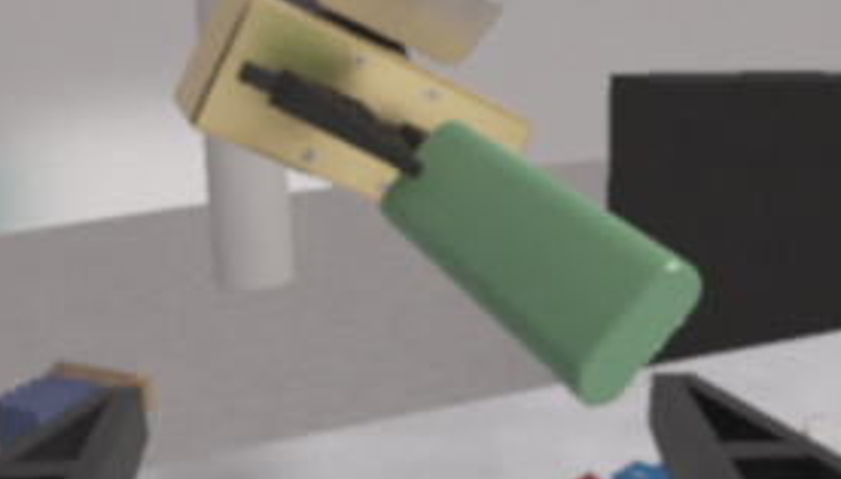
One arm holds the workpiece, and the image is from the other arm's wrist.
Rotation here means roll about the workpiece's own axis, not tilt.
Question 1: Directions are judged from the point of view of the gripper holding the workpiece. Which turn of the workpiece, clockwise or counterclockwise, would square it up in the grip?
Clockwise
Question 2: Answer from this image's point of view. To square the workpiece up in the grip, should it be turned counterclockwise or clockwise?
Counterclockwise
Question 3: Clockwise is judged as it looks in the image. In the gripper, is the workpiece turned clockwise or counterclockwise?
Clockwise
